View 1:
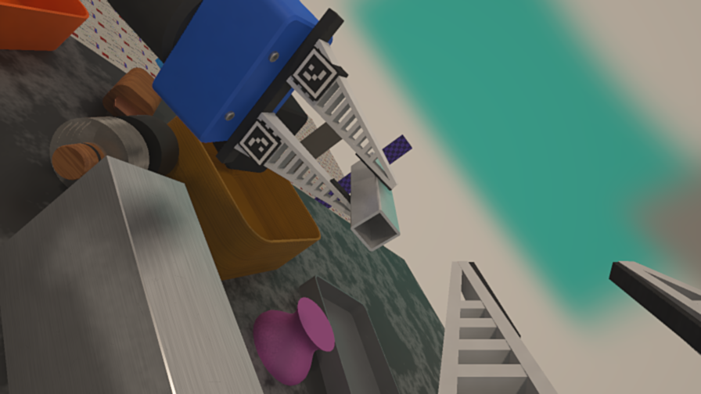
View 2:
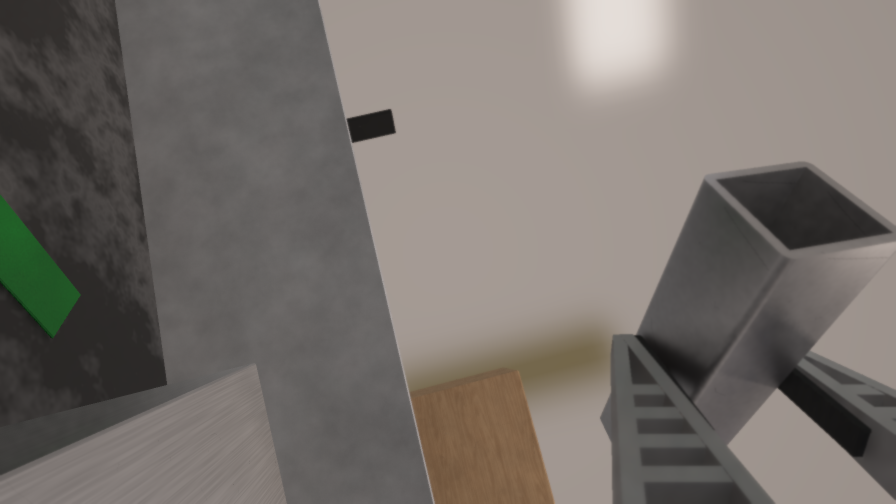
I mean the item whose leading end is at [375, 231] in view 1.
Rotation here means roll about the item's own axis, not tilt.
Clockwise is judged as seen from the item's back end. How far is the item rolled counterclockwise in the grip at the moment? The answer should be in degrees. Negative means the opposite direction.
12.4
